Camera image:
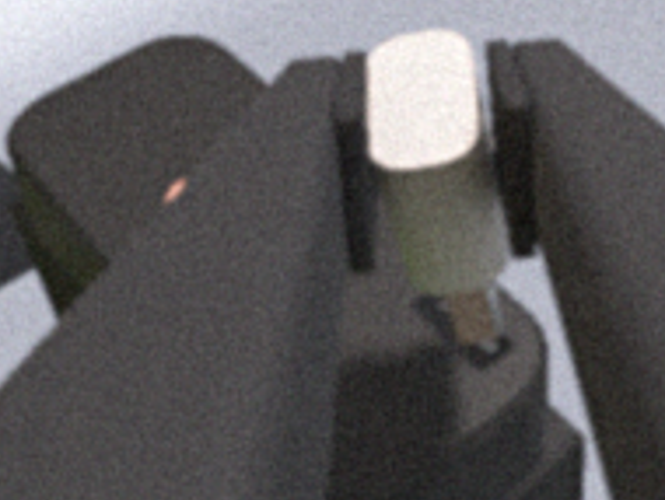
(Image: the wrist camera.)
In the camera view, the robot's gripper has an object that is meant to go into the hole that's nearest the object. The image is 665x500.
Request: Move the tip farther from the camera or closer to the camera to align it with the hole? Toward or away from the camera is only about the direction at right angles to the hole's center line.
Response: Farther

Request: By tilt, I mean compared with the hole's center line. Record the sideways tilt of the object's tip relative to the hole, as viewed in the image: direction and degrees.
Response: Right, 8°

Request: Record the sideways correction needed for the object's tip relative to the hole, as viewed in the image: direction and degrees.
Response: Left, 8°

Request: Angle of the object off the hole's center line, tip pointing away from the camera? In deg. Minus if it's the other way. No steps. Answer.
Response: -1

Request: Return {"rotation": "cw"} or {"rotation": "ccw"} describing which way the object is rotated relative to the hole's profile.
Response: {"rotation": "cw"}

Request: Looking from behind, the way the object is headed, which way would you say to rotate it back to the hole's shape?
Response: Counterclockwise.

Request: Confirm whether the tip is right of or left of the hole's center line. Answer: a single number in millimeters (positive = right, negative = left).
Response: 2

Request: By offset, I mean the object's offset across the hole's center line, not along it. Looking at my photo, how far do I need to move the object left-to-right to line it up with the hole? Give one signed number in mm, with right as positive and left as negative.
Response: -2 mm

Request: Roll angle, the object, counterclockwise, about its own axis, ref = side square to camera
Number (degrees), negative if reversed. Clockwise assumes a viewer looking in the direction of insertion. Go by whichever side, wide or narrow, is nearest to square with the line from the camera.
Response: -7

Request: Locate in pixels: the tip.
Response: (475, 297)

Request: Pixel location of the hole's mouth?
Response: (461, 325)

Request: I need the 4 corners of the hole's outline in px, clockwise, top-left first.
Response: (410, 305), (443, 281), (515, 346), (481, 372)

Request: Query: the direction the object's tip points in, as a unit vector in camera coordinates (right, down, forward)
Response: [0.16, 0.75, 0.64]

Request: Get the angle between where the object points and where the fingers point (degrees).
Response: 65°

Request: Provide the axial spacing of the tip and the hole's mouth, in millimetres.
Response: 10 mm

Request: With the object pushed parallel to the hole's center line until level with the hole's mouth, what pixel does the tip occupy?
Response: (478, 353)

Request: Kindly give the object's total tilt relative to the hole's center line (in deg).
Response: 8°
